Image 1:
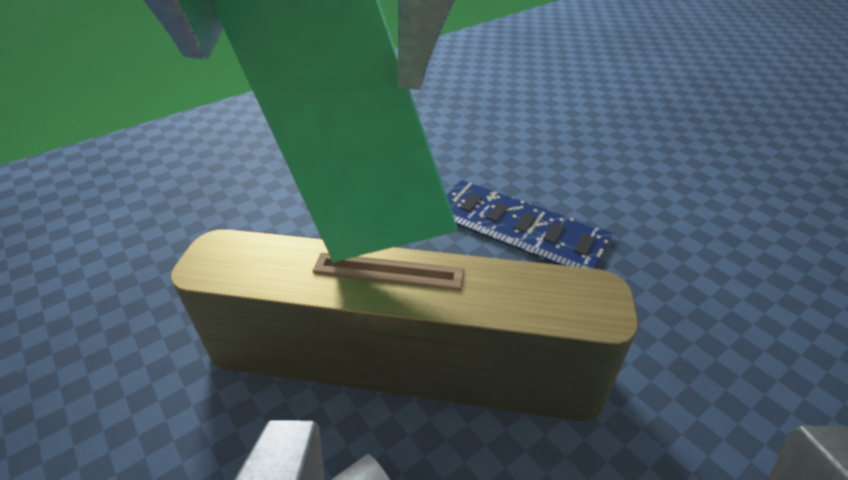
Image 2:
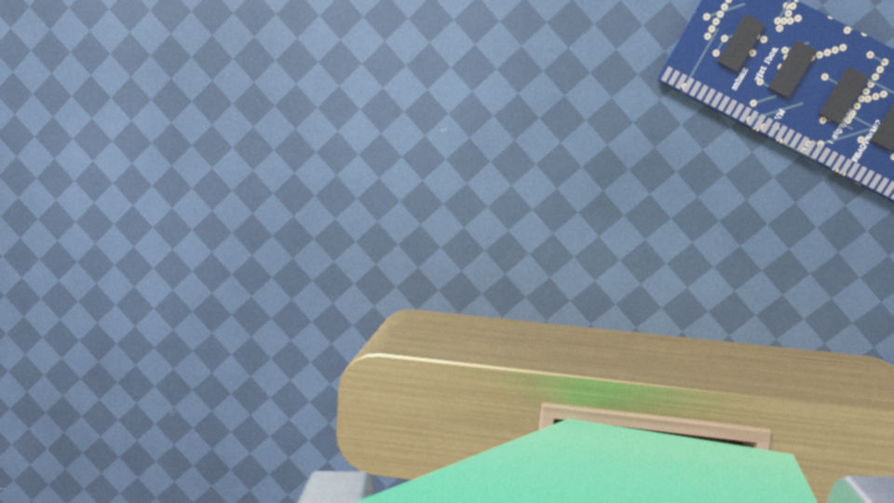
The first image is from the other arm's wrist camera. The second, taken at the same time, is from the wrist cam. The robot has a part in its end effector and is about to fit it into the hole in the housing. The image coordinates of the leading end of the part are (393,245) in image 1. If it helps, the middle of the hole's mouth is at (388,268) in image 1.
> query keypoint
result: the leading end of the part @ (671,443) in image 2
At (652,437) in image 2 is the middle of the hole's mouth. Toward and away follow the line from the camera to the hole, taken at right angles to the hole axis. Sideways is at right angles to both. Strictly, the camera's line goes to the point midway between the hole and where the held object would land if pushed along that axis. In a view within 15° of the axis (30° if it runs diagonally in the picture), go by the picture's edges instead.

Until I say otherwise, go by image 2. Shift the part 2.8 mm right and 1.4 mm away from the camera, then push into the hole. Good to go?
Not yet. That move goes the wrong way. Tilt the part's back end 10° right and 24° away from the camera, pivoting on its tip. Turn it 3° clockwise, as seen from its back end. Move the part 2.8 mm left and 1.4 mm away from the camera. Then push it straight in.
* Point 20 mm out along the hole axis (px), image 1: (384,219)
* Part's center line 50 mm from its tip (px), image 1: (327,83)
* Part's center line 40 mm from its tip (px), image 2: (640,484)
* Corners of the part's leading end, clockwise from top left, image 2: (568,418), (792,454), (792,471), (567,433)
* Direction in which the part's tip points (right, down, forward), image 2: [0.44, 0.15, 0.88]
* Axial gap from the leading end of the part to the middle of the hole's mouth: 7.4 mm
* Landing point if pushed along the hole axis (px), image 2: (661,426)
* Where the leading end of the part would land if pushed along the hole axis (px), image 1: (394,263)
